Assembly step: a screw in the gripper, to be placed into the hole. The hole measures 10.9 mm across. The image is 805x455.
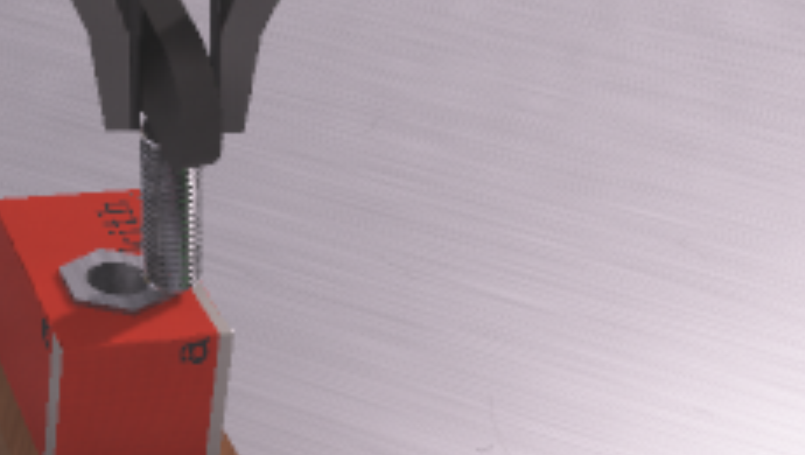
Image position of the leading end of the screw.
(171, 274)
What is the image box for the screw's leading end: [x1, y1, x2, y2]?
[142, 253, 200, 295]
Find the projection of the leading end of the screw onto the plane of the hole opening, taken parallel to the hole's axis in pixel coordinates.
(170, 281)
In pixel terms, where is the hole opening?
(117, 278)
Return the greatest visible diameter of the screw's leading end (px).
57
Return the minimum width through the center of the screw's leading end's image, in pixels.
42
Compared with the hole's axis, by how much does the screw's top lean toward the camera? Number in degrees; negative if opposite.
16
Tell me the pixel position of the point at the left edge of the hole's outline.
(85, 275)
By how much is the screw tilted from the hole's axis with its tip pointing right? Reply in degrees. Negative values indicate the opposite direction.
4
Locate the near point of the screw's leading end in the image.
(170, 295)
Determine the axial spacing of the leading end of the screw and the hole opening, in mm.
1
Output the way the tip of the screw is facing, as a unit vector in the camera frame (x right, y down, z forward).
[0.02, 0.77, 0.64]
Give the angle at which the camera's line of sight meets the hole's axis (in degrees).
60
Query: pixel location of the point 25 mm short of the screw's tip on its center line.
(171, 163)
